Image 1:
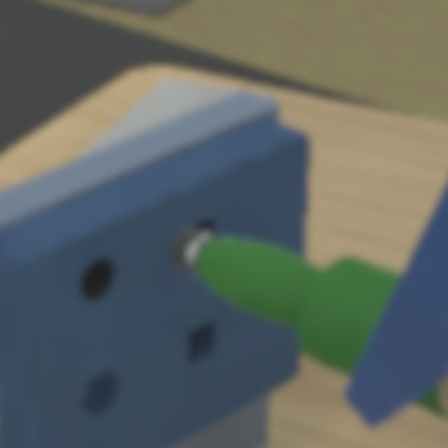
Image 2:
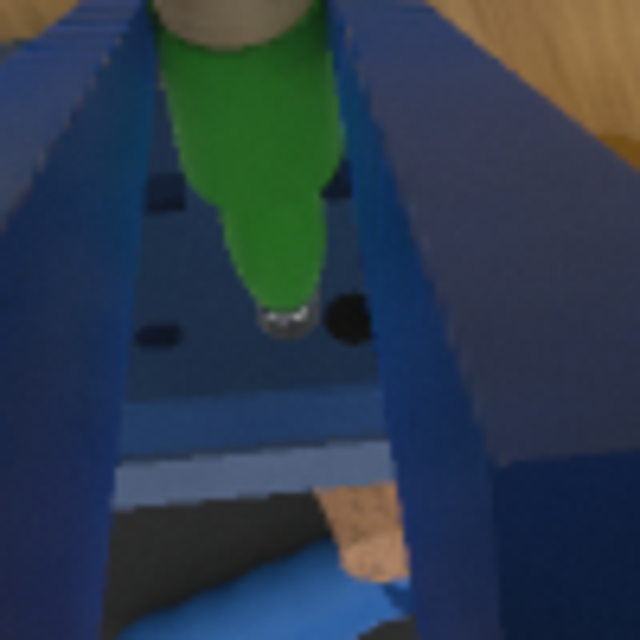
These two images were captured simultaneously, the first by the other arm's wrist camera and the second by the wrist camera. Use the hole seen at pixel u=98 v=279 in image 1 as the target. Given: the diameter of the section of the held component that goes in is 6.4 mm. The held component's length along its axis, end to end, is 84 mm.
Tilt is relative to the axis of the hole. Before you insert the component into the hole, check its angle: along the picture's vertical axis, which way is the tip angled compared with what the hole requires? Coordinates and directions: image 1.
Down
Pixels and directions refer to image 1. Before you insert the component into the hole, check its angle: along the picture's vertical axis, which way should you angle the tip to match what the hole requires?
Up
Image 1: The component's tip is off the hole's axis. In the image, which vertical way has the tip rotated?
Down
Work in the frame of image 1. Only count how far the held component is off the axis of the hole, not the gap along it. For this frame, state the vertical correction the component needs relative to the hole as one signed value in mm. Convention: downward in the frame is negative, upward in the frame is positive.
-10.3 mm
